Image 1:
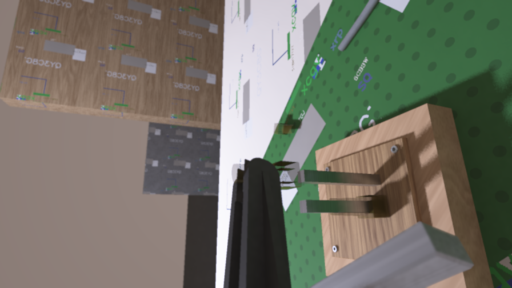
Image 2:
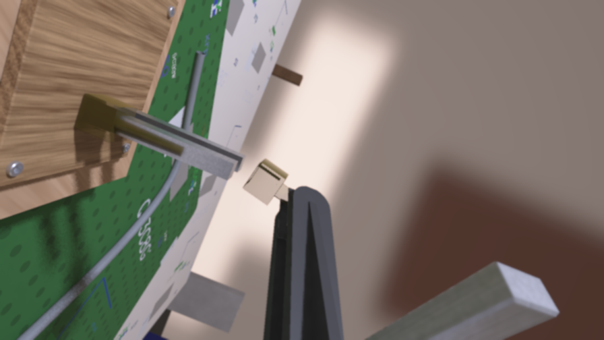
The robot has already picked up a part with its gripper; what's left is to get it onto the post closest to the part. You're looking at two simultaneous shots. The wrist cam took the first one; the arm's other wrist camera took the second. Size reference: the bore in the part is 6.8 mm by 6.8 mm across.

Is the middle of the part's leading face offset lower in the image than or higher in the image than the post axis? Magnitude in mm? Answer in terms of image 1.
lower, 0.2 mm

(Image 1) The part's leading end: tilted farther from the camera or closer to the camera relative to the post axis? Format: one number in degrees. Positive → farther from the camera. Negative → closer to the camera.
12

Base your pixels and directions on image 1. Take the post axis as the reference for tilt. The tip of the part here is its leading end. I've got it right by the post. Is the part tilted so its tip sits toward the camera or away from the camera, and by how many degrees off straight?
Tip away from the camera, 12°

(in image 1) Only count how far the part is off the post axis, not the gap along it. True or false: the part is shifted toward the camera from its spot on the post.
True

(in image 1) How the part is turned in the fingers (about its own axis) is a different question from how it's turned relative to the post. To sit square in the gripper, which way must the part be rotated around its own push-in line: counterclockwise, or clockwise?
It must be rotated counterclockwise, by 25 degrees.

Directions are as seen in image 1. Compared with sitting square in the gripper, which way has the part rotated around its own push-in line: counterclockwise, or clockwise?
It has rotated clockwise, by 25 degrees.
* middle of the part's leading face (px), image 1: (292, 176)
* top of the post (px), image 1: (301, 176)
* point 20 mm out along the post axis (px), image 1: (266, 174)
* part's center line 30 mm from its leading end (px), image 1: (243, 173)
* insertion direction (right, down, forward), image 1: [0.92, 0.09, 0.38]
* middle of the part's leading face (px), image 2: (254, 172)
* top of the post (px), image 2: (241, 164)
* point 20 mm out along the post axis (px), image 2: (288, 183)
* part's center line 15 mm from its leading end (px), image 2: (285, 194)
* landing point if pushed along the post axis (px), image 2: (240, 166)
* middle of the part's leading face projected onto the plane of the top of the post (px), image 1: (302, 176)

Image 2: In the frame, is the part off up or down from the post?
down

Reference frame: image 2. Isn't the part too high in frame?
No
